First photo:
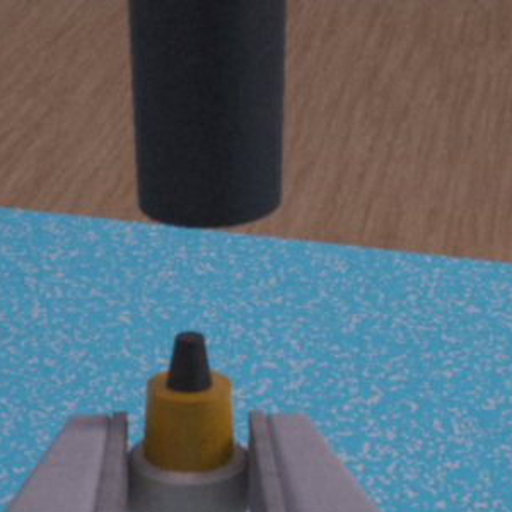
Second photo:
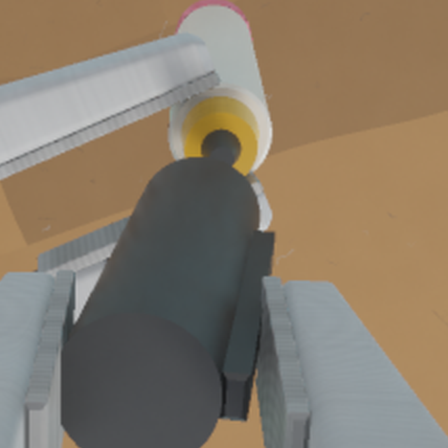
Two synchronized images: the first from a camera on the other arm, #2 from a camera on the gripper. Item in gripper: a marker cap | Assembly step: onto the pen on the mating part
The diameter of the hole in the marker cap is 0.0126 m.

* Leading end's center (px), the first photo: (209, 203)
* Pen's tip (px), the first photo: (189, 336)
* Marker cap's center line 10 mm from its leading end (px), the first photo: (208, 106)
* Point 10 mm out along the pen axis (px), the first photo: (191, 251)
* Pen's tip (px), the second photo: (221, 159)
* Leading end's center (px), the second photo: (199, 215)
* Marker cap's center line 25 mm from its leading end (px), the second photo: (176, 278)
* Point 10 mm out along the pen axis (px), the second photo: (223, 177)
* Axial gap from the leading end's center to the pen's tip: 16.4 mm
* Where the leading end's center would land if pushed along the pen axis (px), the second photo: (198, 182)
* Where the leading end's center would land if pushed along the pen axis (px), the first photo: (206, 349)
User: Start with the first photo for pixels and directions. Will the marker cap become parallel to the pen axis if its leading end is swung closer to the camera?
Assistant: Yes
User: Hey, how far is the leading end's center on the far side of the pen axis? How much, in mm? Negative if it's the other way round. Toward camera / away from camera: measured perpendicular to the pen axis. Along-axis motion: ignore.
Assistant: -4.0
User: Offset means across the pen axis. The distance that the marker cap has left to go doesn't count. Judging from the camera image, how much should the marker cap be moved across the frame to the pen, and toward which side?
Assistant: 1.9 mm toward the left
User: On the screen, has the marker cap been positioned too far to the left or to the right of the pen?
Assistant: It has been positioned too far to the right.
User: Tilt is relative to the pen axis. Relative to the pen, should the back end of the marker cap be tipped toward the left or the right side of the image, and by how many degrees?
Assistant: Toward the right side, 2 degrees
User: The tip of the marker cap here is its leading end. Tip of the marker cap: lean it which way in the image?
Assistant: Left
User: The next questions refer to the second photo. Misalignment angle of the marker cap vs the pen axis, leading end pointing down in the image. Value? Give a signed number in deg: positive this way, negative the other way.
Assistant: 0
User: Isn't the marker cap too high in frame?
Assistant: No
